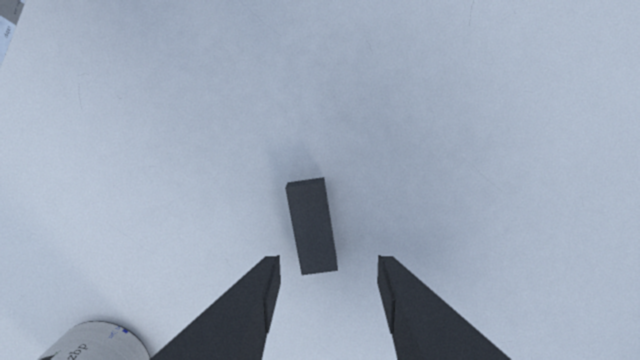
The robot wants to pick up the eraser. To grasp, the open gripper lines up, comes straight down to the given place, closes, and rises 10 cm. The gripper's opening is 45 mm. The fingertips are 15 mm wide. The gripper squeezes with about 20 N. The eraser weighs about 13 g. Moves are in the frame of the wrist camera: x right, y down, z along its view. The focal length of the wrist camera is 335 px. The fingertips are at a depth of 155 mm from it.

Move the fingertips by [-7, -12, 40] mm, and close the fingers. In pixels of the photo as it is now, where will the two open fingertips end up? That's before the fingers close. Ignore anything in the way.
[277, 230] and [354, 229]

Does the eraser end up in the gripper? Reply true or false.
false

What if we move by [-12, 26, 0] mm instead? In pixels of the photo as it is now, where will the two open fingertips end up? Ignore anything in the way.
[254, 324] and [350, 324]

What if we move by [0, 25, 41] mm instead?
[288, 291] and [365, 292]
